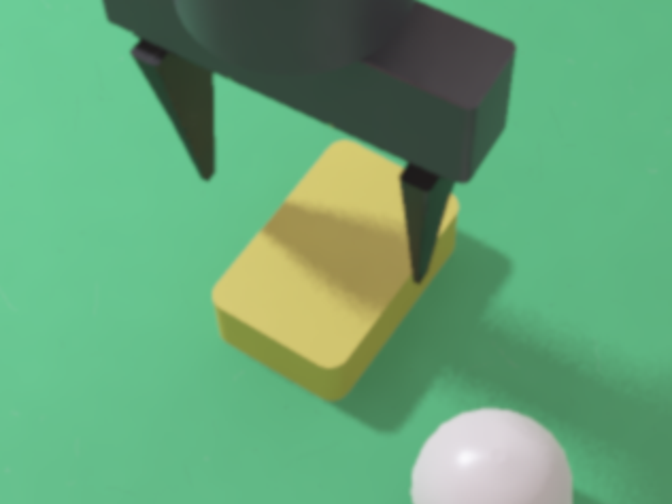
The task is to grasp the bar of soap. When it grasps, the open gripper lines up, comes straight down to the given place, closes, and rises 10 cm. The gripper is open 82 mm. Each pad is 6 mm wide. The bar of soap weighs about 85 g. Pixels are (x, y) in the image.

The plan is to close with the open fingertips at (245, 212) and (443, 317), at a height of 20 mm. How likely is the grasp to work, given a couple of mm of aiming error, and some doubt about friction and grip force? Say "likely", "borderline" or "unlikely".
likely
